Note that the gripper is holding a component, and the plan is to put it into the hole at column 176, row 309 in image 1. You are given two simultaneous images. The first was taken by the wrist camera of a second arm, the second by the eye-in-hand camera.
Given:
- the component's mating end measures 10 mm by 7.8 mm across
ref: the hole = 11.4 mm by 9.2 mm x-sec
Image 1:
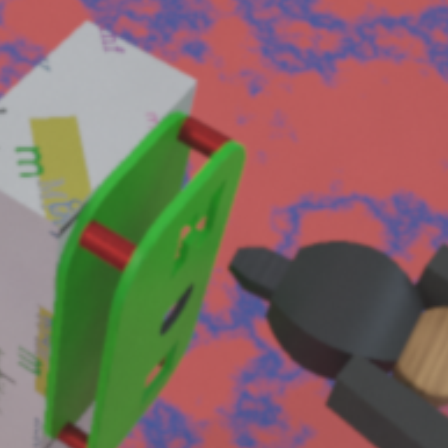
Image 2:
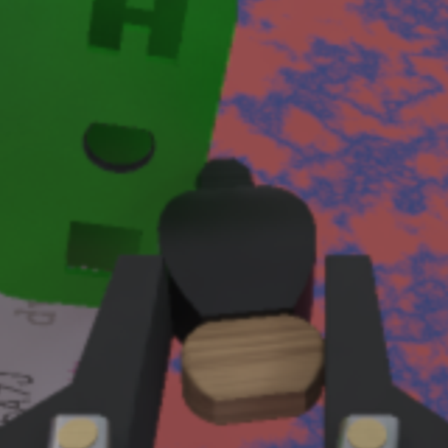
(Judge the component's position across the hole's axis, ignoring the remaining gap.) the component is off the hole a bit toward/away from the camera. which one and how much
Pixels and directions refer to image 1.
away, 9.9 mm
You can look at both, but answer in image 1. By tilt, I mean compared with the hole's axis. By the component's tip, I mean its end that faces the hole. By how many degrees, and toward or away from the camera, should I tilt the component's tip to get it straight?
3.7 degrees, away from the camera.
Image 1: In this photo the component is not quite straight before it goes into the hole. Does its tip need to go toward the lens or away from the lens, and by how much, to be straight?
Away from the lens, 3.7°
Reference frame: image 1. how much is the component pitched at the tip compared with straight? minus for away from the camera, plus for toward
+3.7°
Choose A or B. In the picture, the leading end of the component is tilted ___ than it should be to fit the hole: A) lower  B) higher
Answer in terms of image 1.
A
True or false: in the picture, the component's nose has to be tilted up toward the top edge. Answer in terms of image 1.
True
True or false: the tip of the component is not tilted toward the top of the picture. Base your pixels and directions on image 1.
True
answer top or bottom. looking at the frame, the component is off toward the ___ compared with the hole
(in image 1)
top
